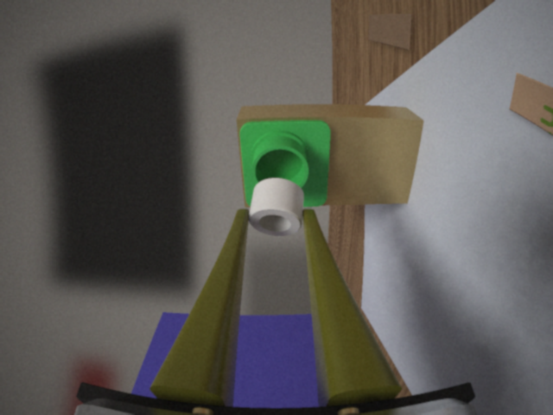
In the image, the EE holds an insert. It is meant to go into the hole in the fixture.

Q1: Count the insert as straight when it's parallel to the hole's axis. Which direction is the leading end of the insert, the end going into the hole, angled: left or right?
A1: right

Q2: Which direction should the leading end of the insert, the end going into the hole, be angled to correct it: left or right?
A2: left

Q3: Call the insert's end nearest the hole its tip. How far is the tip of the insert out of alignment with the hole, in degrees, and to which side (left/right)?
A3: 6.8 degrees, right

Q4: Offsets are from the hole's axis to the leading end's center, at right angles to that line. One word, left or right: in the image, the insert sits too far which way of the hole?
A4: left

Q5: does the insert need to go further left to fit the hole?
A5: no

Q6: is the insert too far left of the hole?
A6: yes

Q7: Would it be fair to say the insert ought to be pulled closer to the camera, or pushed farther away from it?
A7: pushed

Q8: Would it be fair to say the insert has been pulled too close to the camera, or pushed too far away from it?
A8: pulled

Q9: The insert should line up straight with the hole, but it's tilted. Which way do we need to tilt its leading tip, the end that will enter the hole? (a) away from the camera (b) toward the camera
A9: a

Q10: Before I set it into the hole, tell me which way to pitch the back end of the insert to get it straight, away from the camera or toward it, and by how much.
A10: Toward the camera by 21.4°
